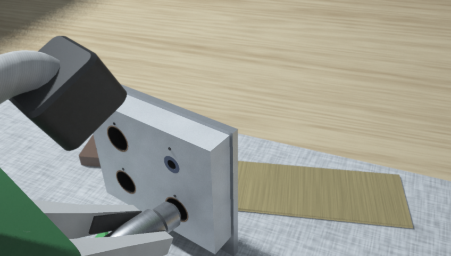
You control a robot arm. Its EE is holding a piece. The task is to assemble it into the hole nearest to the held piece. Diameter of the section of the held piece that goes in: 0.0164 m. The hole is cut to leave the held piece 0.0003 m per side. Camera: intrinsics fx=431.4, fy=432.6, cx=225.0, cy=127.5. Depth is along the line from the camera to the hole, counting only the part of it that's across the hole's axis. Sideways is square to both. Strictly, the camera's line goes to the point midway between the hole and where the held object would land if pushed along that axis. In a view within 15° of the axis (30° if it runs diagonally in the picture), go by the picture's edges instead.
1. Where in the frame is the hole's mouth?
[176, 209]
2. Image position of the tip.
[174, 211]
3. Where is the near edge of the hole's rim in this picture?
[182, 204]
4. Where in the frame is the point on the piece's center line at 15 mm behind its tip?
[154, 225]
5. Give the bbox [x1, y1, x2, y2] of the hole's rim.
[166, 198, 187, 220]
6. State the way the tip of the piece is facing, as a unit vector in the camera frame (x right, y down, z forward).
[0.69, -0.40, 0.60]
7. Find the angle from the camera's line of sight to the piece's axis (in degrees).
64
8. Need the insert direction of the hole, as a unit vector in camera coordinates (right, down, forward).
[0.58, -0.47, 0.67]
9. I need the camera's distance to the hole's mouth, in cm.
27.2 cm
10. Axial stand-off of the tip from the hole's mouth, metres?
0.008 m
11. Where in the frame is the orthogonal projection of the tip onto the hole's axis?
[168, 217]
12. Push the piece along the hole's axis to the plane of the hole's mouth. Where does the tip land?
[182, 204]
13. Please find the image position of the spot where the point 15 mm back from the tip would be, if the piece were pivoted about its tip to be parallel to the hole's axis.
[156, 227]
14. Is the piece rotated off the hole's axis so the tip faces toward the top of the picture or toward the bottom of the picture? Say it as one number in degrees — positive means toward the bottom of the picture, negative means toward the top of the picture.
8
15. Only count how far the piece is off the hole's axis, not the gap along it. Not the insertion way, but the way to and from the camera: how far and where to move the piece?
10 mm farther from the camera
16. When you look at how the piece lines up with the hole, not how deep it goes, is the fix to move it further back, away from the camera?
Yes
